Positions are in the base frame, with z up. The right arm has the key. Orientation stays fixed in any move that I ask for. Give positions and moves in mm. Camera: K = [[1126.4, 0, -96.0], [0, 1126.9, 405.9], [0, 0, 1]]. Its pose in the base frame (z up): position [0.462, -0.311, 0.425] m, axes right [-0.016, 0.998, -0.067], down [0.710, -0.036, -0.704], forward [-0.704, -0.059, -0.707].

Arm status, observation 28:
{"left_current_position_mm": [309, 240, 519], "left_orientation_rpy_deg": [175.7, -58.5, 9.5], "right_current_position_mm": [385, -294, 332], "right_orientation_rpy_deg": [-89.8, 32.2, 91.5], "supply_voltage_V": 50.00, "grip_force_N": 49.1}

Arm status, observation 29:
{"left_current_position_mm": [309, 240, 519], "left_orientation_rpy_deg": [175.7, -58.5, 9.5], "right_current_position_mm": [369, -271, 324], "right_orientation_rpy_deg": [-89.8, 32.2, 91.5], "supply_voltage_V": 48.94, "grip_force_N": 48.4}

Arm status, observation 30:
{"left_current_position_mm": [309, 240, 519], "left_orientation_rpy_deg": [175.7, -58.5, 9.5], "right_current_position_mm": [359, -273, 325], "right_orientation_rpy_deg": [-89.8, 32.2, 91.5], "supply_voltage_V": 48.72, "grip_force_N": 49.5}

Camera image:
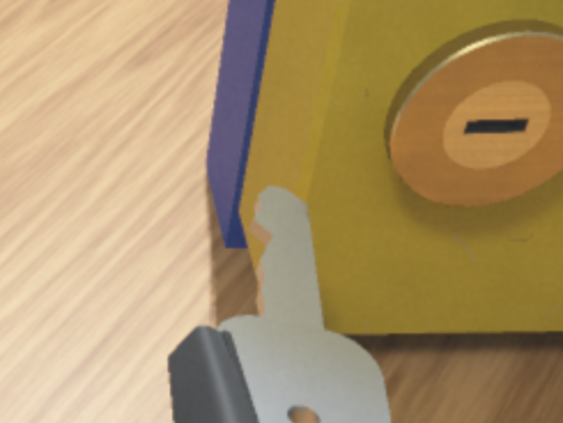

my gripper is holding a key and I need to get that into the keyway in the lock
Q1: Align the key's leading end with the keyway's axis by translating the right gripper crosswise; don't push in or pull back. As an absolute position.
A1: [360, -242, 332]
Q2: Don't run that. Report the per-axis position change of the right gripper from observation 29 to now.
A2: [-10, -2, 1]
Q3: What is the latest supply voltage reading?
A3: 48.72 V
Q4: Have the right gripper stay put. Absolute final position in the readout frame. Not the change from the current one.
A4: [359, -273, 325]
